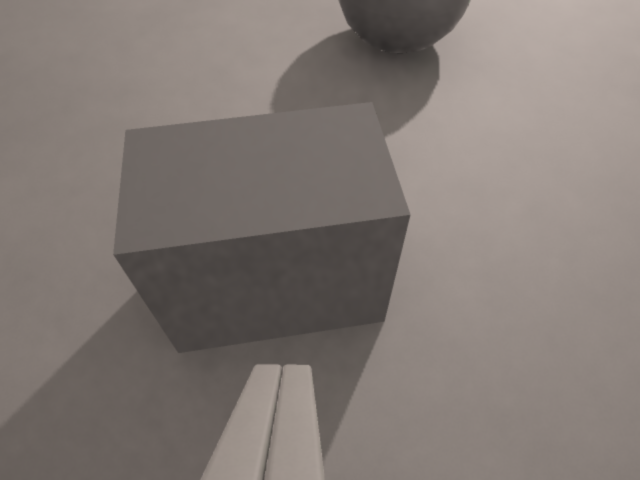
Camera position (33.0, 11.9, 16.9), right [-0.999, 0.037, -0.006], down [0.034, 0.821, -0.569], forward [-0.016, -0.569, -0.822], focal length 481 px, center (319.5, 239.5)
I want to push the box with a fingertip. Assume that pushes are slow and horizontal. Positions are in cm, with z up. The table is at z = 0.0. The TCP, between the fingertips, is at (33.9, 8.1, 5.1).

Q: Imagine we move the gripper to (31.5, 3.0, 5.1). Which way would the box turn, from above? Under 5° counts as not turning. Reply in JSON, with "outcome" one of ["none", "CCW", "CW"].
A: {"outcome": "CCW"}

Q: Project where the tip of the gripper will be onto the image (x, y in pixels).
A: (362, 219)

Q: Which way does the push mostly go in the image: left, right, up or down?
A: up

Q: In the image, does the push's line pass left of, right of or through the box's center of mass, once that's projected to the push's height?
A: Right of it

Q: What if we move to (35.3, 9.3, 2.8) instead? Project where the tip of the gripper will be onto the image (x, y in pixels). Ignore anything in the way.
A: (236, 463)

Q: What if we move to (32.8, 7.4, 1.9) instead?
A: (324, 398)

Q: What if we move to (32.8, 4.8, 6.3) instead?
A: (320, 248)

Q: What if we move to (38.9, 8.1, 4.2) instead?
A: (92, 406)

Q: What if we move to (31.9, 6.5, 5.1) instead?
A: (356, 324)

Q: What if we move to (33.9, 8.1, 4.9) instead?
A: (284, 390)
